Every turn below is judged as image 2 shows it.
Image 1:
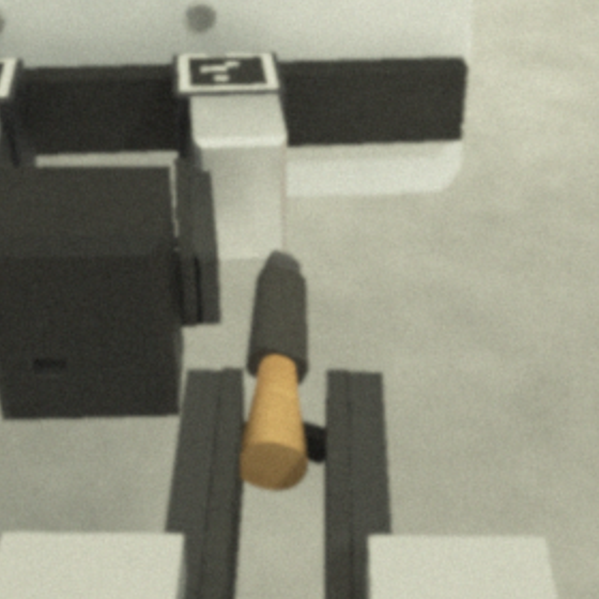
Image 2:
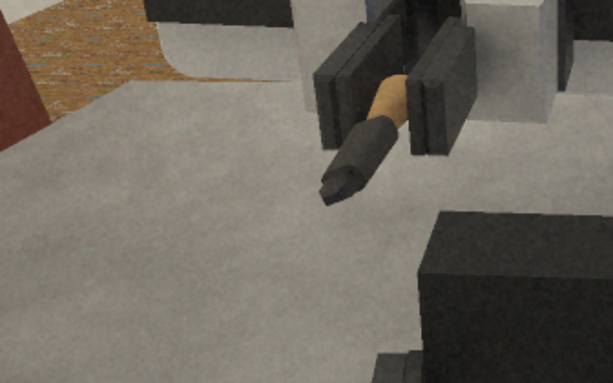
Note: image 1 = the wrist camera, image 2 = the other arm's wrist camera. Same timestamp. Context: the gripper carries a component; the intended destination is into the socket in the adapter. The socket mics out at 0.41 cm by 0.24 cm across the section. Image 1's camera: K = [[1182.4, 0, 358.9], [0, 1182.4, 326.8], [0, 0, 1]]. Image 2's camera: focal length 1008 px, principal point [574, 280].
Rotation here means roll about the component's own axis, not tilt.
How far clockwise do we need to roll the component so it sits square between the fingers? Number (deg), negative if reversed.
23
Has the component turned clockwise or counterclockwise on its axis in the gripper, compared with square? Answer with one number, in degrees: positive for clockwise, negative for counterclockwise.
-23
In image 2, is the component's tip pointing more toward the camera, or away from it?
toward
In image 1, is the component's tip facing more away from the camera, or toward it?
away
